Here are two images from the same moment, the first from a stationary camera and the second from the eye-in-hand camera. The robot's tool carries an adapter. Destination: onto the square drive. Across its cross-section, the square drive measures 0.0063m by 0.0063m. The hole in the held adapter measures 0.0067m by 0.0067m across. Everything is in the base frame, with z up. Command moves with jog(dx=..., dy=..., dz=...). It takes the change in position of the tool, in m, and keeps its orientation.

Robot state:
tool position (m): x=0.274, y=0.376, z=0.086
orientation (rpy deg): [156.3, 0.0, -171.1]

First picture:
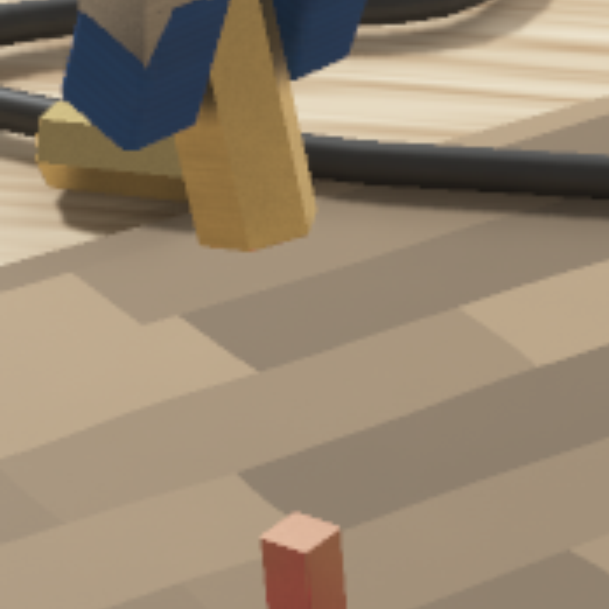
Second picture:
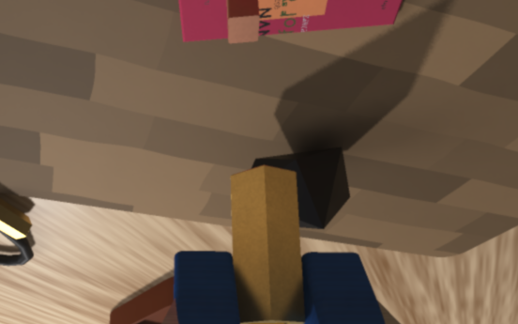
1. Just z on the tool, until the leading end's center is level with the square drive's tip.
jog(dx=0.000, dy=0.000, dz=-0.037)
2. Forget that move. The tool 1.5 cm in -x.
jog(dx=-0.015, dy=0.000, dz=0.000)
